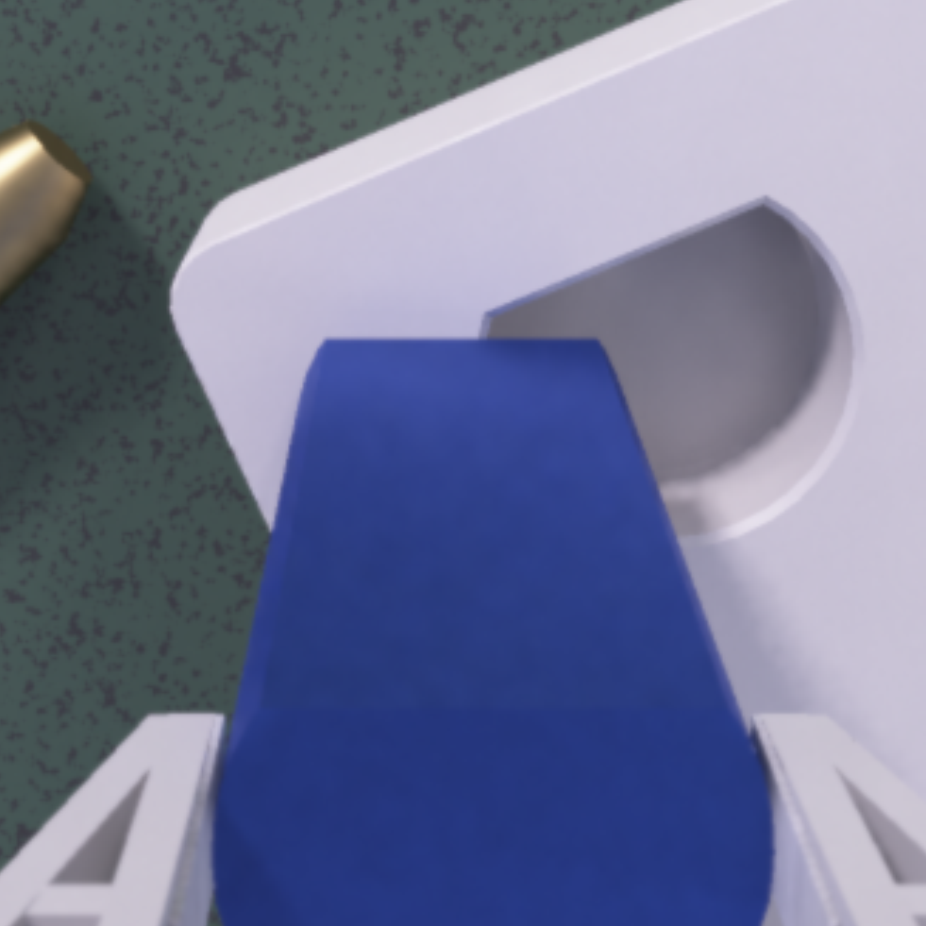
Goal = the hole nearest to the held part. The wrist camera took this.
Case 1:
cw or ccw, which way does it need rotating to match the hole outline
ccw
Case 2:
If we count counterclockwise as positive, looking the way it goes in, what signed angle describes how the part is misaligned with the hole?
-23°
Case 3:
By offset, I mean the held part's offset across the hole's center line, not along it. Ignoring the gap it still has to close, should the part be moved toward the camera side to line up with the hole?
Yes
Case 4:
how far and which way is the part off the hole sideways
23 mm left
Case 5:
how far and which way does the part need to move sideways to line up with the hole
23 mm right
